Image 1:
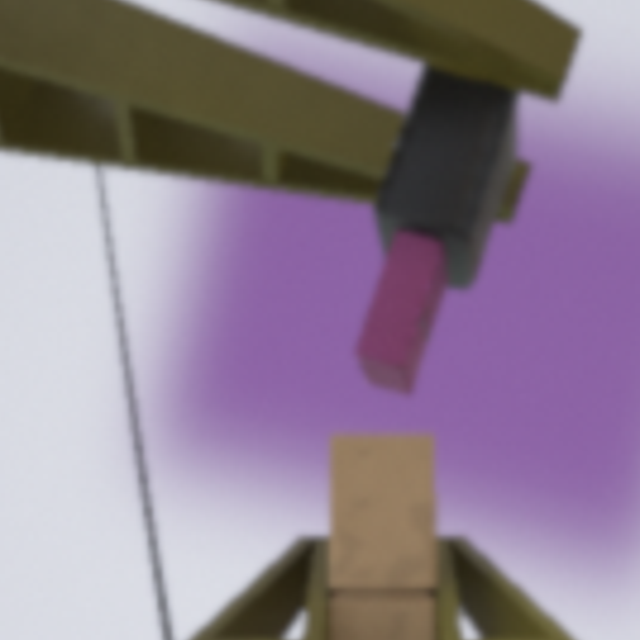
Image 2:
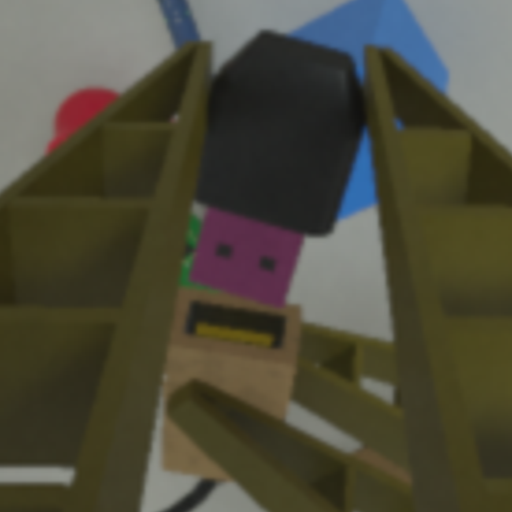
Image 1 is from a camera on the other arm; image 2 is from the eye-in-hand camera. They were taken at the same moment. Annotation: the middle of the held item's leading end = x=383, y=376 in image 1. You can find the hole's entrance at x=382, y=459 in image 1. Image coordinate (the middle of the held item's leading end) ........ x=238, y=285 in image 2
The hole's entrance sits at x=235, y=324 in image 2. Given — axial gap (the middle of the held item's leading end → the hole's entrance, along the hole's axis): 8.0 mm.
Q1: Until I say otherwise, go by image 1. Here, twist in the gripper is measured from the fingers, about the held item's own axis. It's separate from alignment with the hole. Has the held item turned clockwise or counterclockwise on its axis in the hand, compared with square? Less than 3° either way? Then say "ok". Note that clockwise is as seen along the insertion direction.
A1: clockwise
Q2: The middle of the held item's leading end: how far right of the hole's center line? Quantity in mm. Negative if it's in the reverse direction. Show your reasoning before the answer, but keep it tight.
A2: Tip at x=383, y=376, hole at x=382, y=459
Gap along the axis ≈ 8.0 mm
Pushed straight in, it lands at x=383, y=460
Its miss has a component of 0.7 px right
Scale that way ≈ 11.17 px/mm
Offset = 0.7 / 11.17 = 0.1 mm
=> +0.1
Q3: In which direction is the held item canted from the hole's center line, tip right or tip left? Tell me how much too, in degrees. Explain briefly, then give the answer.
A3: Tip at x=383, y=376
20 mm back along its center line: x=450, y=175
If it were straight, that would be at x=383, y=176
The difference has a component of 67.0 px right
At about 10.7 px/mm, that's 67.0 / 10.7 = 6.3 mm
Its tail end leans asin(6.3 / 20) = 18° that way, so its tip points left
=> left, 18°
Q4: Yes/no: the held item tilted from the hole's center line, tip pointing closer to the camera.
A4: no
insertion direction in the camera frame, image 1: [0.00, 0.97, -0.23]
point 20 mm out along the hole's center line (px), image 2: x=247, y=222
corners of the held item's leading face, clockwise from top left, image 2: x=194, y=261, x=287, y=288, x=283, y=310, x=186, y=282
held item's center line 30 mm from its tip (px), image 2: x=299, y=66
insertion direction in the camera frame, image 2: [-0.09, 0.77, 0.63]
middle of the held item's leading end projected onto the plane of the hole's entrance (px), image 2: x=233, y=323
